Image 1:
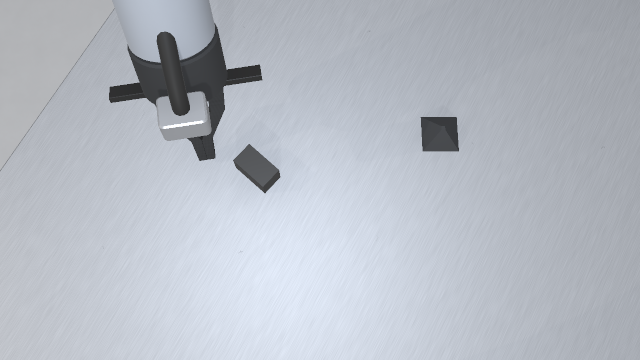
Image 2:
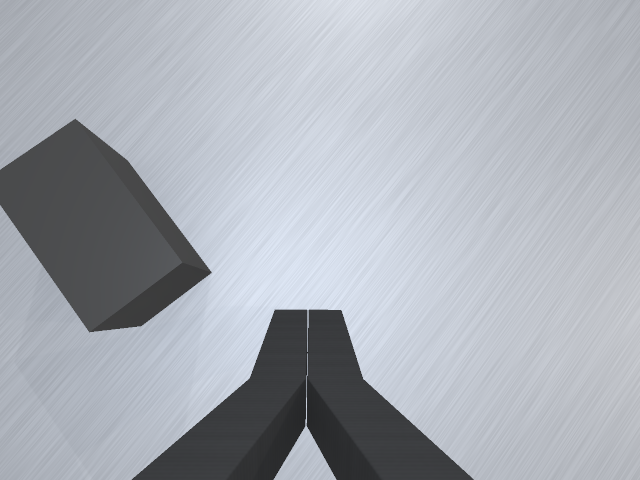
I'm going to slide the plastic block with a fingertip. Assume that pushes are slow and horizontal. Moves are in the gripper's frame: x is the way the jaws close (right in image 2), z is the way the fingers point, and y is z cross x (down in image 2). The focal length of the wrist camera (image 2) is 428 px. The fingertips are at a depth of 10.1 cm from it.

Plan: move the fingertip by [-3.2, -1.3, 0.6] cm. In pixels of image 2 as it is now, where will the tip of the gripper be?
[176, 267]

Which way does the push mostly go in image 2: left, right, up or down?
left

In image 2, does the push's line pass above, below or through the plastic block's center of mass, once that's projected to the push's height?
Through it

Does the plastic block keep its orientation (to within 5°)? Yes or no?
Yes
